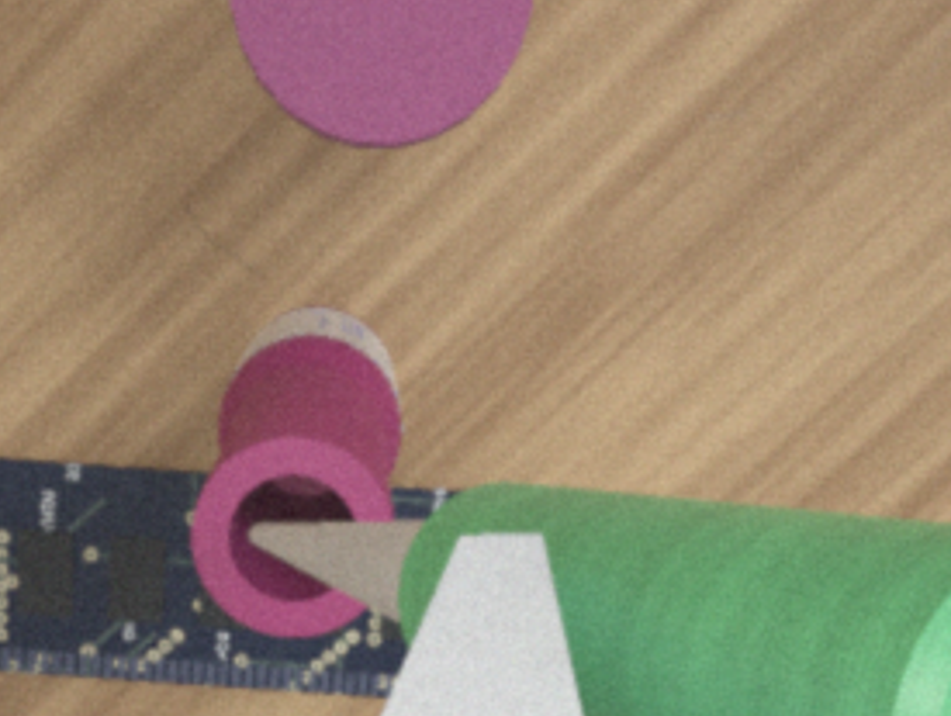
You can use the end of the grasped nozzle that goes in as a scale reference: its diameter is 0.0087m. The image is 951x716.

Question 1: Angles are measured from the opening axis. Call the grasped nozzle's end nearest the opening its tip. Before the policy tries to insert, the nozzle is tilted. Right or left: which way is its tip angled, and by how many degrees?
Left, 19 degrees

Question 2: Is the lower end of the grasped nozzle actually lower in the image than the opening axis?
No

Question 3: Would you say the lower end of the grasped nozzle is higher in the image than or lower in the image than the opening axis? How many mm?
Higher, 1.7 mm

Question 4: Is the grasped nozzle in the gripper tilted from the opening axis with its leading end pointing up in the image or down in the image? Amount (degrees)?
Down, 8 degrees

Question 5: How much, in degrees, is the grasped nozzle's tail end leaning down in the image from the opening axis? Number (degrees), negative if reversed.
-8

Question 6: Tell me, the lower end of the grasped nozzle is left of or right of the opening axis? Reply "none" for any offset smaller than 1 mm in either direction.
Left

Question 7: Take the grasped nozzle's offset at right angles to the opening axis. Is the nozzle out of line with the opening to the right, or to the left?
left
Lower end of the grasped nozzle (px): (259, 534)
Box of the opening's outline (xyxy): [228, 474, 358, 602]
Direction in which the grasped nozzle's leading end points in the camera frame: [-0.32, -0.16, 0.93]
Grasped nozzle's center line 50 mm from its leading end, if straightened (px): (216, 710)
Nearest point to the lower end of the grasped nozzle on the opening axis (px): (291, 553)
